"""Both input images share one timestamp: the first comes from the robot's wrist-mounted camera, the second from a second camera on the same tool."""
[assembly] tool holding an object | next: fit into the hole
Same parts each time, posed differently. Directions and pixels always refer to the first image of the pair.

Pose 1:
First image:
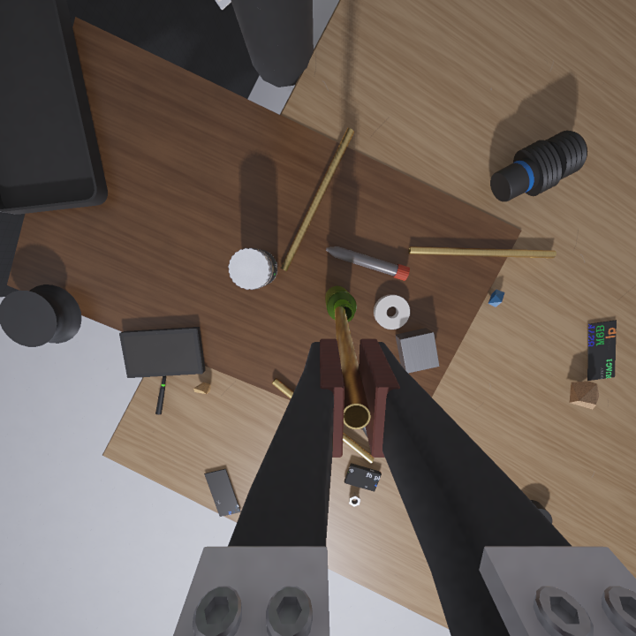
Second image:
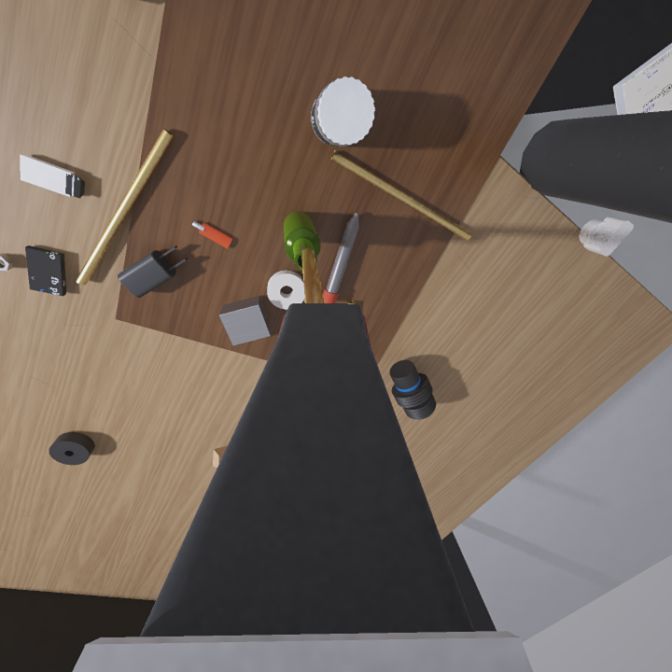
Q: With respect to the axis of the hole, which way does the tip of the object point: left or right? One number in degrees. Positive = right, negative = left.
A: 2

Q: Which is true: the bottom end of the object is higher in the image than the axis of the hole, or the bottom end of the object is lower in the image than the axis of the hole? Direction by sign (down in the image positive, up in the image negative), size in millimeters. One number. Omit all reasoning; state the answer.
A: -1.6

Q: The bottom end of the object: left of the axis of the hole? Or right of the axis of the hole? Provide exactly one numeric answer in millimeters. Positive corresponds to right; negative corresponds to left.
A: -4.3

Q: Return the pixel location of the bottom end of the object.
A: (339, 311)

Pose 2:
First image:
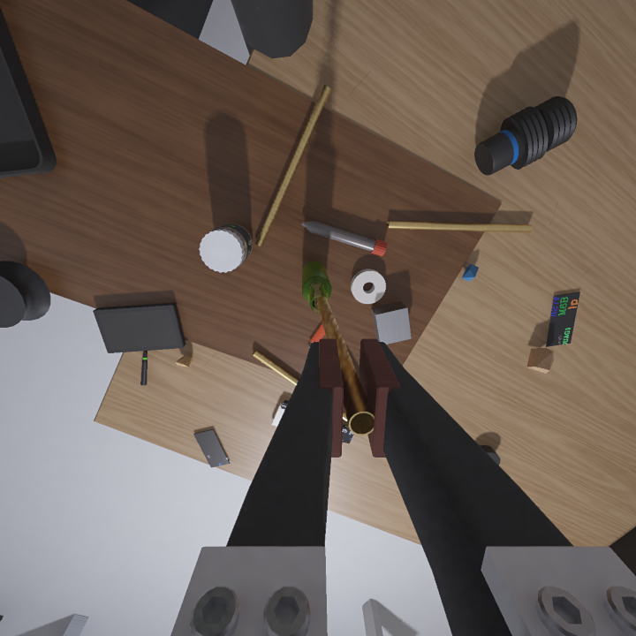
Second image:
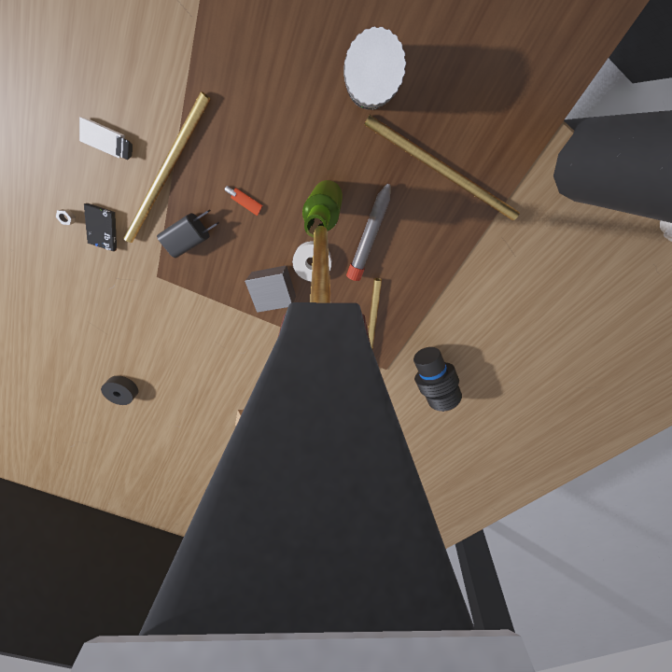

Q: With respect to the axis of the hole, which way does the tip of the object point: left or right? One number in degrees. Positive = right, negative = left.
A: -2

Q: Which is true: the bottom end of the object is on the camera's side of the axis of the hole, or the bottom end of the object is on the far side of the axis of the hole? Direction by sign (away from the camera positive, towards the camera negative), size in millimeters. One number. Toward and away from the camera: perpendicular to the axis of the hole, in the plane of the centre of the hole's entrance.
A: -3.6

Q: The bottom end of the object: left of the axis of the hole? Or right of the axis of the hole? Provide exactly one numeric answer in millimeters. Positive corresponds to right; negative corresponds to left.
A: 2.7

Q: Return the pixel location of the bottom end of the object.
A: (322, 301)

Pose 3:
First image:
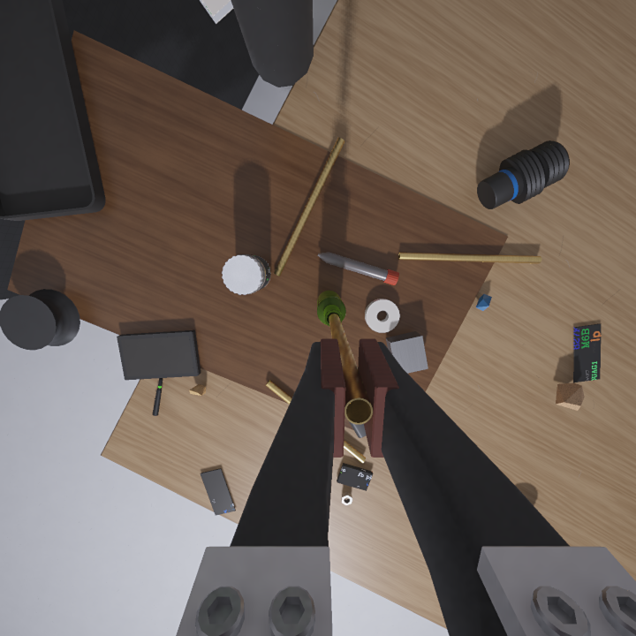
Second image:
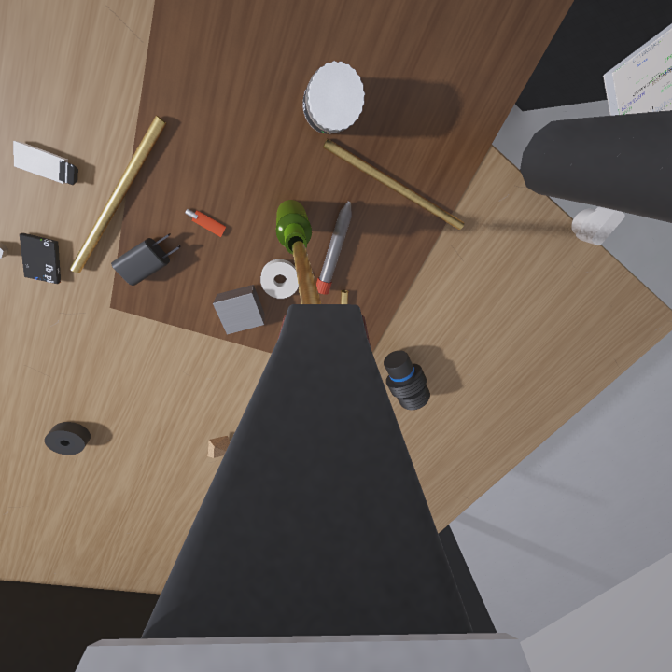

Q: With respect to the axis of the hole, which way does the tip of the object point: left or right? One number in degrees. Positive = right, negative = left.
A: 0

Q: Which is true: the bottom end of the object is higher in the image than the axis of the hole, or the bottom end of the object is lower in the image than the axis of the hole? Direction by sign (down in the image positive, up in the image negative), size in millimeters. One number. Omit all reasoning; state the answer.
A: -1.4

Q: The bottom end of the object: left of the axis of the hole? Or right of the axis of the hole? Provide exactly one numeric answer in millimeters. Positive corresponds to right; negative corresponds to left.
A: 0.0

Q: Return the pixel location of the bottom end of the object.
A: (334, 318)

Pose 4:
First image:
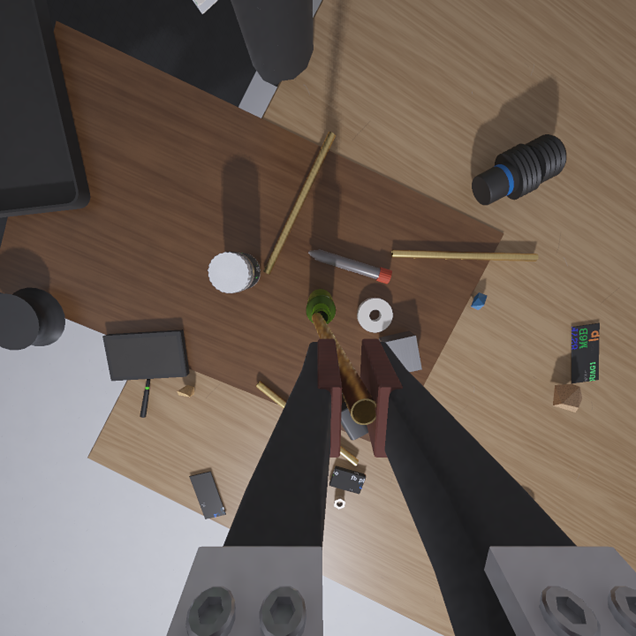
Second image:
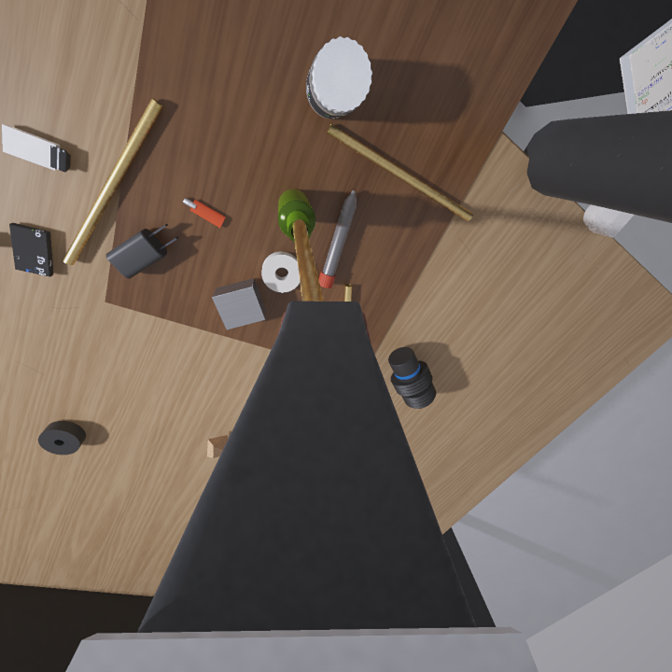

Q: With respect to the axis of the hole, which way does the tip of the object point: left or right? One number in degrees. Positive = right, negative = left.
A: -5

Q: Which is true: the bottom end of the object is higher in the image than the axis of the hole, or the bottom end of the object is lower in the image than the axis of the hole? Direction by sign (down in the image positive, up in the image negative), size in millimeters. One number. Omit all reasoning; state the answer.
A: 0.1

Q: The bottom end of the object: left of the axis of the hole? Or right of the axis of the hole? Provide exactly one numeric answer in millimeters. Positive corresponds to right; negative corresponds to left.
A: -3.4

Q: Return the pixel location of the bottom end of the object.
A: (317, 317)

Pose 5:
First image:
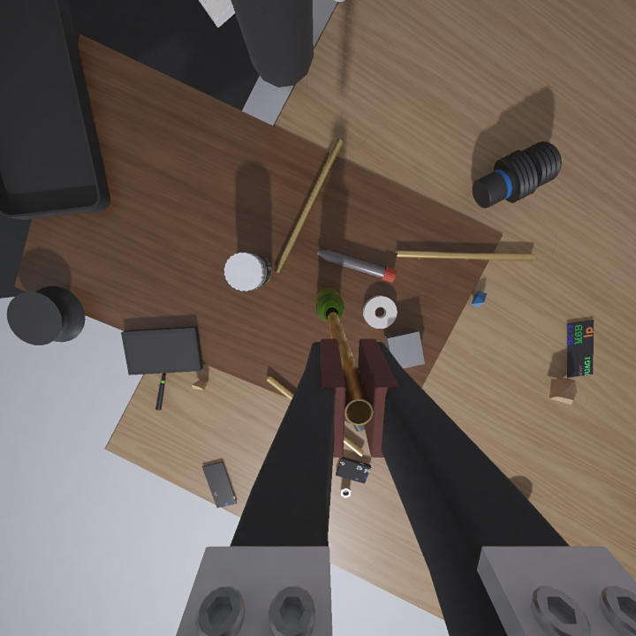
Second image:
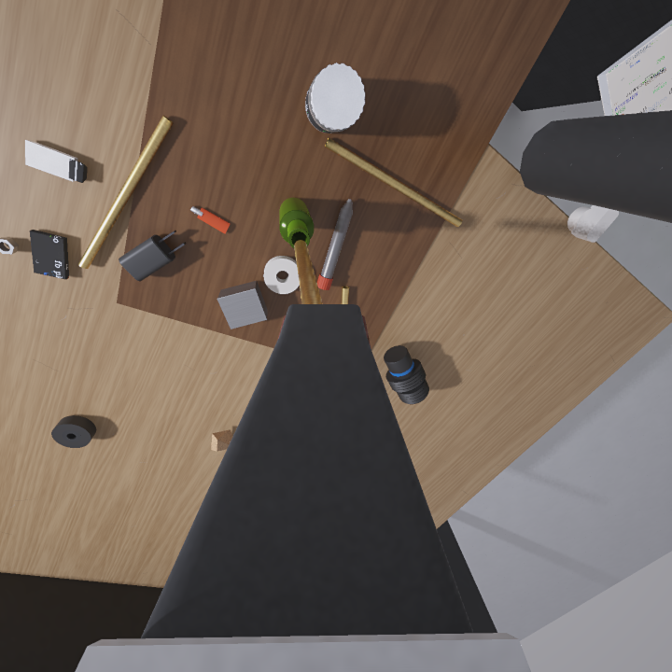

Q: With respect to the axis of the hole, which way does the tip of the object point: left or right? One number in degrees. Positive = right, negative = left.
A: 0

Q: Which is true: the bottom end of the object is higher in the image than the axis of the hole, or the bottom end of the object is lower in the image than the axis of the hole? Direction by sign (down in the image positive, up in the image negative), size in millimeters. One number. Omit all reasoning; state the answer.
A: 0.0

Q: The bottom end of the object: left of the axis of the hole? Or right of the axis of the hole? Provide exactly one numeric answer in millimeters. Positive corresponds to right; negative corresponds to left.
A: 0.0

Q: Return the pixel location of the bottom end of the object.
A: (333, 317)

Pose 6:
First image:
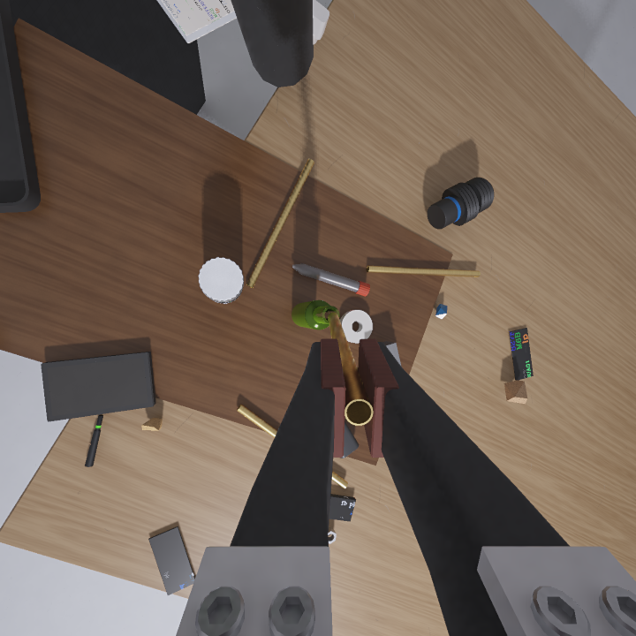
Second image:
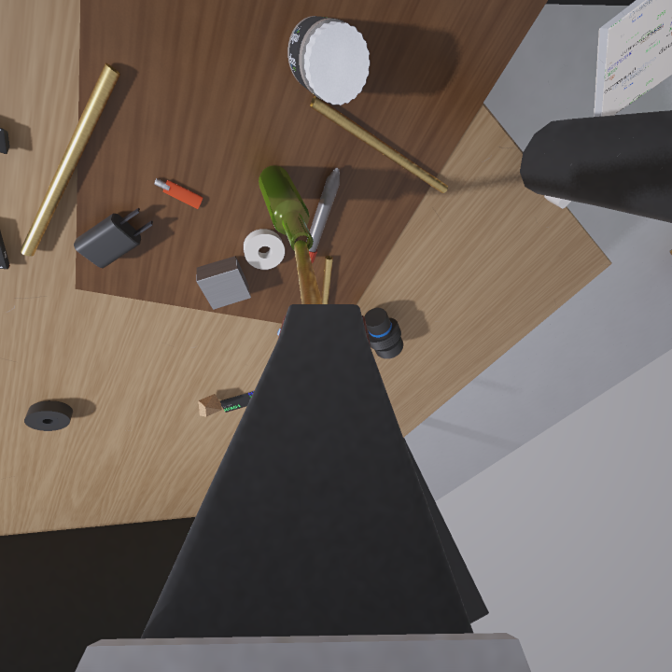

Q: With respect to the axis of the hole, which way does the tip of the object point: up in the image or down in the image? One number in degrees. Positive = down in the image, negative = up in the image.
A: -10

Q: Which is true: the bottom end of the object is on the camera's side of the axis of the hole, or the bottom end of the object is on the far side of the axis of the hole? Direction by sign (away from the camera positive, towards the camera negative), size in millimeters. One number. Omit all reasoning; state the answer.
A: 0.8

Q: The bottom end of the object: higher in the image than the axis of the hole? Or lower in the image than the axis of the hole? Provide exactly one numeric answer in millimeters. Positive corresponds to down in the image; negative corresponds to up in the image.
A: 1.8

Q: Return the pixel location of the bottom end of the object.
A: (333, 317)
